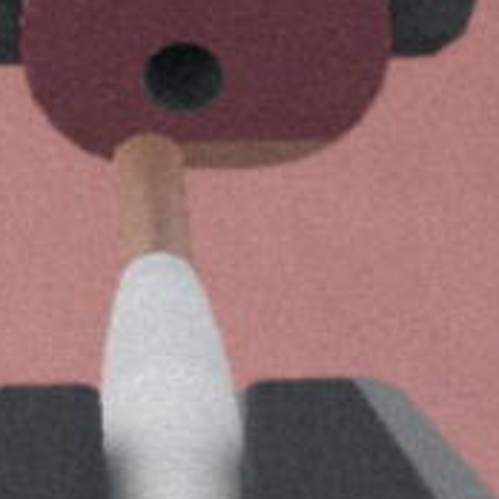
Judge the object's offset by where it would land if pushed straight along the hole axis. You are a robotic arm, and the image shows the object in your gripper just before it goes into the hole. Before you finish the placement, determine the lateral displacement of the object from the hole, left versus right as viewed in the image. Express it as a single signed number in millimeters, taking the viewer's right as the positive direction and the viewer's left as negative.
-2 mm
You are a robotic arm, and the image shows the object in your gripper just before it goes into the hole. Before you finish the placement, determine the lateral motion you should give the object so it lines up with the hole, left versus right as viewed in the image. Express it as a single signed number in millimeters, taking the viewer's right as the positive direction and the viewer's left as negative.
+2 mm
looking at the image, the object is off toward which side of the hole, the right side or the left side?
the left side
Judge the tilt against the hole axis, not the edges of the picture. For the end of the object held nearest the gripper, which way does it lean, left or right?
right
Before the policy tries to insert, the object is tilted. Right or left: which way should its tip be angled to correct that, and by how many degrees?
Right, 2 degrees
